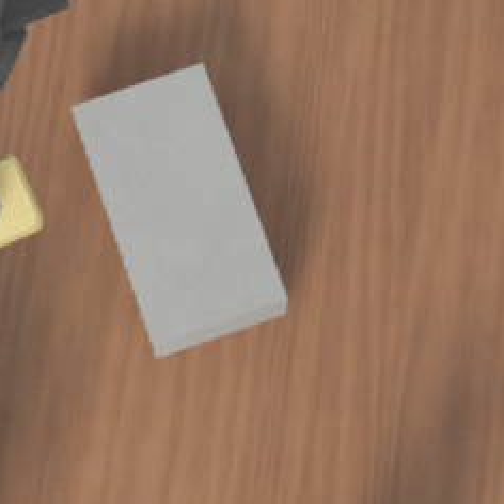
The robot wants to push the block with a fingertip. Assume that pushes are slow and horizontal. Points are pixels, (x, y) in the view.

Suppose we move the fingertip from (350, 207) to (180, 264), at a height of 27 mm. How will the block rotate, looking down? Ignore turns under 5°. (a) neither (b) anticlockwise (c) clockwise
c
